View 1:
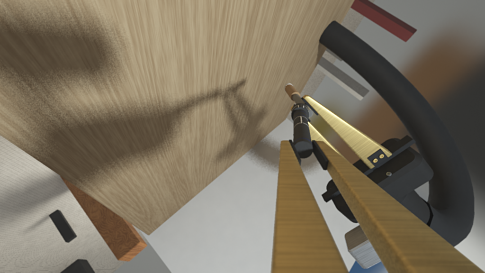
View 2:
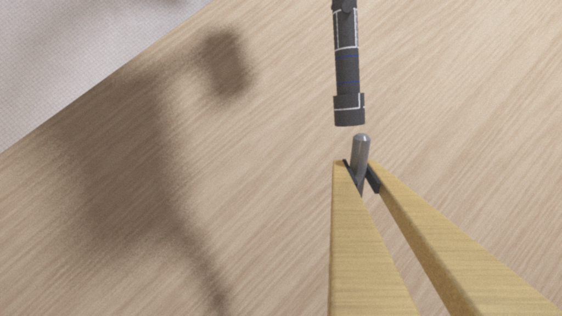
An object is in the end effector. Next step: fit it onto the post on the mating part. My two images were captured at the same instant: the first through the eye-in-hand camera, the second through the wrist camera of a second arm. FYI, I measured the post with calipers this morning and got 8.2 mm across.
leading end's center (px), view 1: (299, 110)
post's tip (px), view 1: (309, 114)
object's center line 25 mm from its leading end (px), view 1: (300, 119)
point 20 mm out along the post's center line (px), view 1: (315, 122)
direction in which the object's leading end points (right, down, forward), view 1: [0.21, -0.38, 0.90]
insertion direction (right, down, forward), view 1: [-0.01, -0.45, 0.89]
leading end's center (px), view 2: (349, 124)
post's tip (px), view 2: (362, 134)
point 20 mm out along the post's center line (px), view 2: (368, 91)
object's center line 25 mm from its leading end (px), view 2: (347, 72)
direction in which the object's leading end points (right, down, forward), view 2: [0.10, 0.97, 0.21]
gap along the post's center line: 2 mm
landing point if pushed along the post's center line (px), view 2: (349, 128)
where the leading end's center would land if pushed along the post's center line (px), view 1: (299, 110)
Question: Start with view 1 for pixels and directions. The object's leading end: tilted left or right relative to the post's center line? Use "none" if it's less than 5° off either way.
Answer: right
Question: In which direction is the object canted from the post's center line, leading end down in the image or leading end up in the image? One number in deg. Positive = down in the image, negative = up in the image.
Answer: +4
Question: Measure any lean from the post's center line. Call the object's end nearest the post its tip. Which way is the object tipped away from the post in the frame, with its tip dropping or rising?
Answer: dropping
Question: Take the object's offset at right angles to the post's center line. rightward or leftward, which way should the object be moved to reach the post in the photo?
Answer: rightward
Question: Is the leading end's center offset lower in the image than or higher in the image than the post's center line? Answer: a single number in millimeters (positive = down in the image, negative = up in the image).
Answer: -4
